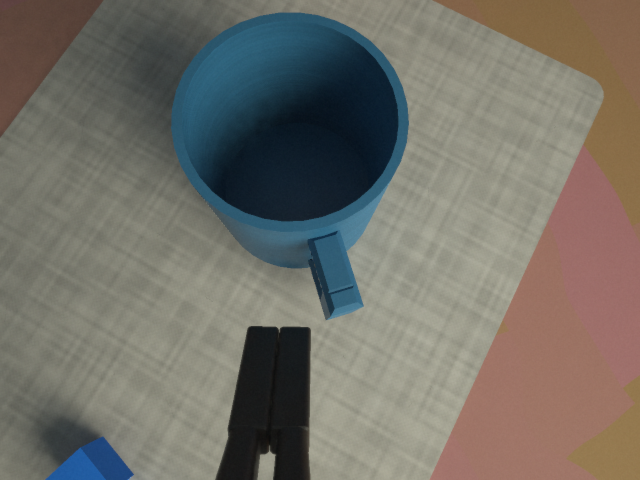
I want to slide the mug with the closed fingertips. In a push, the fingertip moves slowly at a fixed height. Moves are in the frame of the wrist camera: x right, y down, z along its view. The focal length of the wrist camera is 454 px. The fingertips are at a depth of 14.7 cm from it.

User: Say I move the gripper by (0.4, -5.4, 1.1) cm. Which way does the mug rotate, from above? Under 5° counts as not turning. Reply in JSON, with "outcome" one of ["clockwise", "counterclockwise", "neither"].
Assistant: {"outcome": "neither"}

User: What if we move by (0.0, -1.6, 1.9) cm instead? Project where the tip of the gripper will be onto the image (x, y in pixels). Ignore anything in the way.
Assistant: (284, 283)

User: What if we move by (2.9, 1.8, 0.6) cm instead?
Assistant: (367, 388)

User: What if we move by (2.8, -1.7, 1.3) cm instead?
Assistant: (361, 282)

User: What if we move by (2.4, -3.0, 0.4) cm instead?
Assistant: (354, 246)

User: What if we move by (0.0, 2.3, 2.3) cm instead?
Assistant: (284, 388)

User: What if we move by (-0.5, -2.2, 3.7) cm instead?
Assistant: (275, 265)
